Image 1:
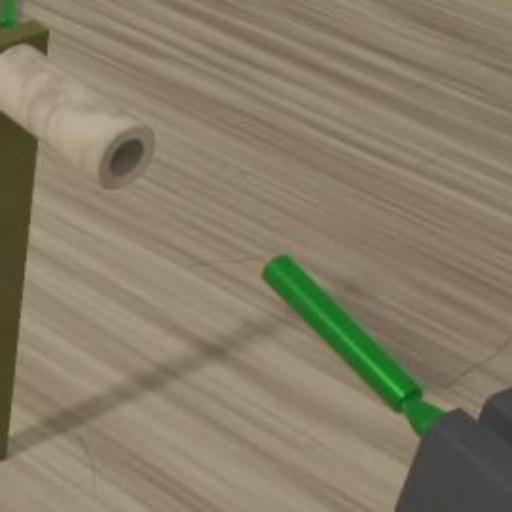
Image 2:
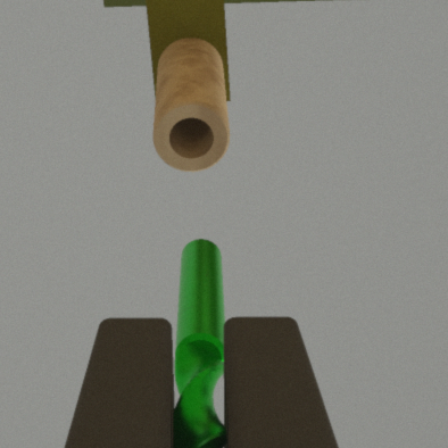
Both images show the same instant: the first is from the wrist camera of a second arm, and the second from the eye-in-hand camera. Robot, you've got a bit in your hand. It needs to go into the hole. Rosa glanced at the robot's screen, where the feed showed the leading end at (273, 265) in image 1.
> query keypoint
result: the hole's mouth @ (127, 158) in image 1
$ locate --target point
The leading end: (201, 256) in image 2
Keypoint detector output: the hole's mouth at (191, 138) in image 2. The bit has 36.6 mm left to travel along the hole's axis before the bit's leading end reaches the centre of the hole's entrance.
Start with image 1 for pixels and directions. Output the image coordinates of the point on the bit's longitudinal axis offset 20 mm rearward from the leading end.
(362, 353)
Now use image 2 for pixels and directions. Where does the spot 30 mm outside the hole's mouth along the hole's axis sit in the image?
(192, 228)
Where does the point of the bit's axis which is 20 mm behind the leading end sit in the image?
(201, 318)
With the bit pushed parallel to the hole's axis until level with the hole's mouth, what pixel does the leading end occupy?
(197, 141)
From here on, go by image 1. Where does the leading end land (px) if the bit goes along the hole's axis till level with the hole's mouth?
(122, 156)
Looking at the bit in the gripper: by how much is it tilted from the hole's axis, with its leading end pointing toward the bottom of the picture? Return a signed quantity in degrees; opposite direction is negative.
-8
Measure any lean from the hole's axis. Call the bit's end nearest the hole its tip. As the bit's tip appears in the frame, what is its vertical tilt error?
Tip tilted up
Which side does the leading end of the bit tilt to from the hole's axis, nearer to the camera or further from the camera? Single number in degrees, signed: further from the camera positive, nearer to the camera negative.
-8
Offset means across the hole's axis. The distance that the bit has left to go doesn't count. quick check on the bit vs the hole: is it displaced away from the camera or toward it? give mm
toward the camera, 1 mm
